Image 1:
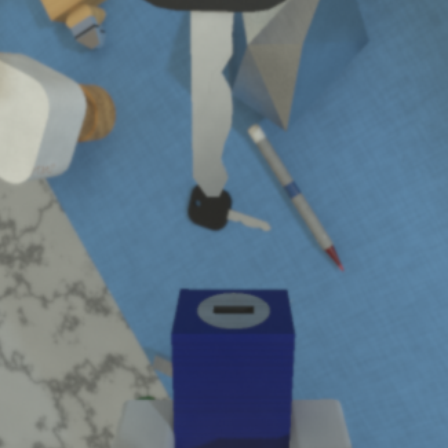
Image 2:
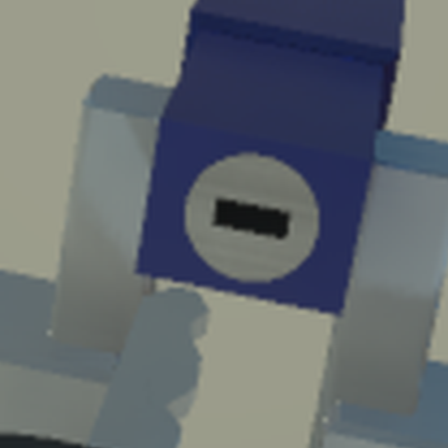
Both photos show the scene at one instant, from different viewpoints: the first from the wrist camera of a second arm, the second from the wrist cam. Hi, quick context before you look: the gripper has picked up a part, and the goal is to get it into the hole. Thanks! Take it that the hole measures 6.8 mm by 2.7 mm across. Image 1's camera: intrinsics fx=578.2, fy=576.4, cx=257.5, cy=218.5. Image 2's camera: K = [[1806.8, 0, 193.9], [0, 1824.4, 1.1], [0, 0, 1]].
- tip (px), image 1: (213, 194)
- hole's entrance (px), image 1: (233, 309)
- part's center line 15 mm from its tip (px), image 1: (213, 97)
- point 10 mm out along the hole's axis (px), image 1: (234, 255)
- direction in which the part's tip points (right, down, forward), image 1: [-0.02, 0.94, 0.34]
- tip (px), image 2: (184, 299)
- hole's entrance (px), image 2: (251, 218)
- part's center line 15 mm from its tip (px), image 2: (155, 389)
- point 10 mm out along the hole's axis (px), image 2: (239, 263)
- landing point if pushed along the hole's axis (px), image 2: (215, 204)
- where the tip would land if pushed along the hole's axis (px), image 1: (213, 308)
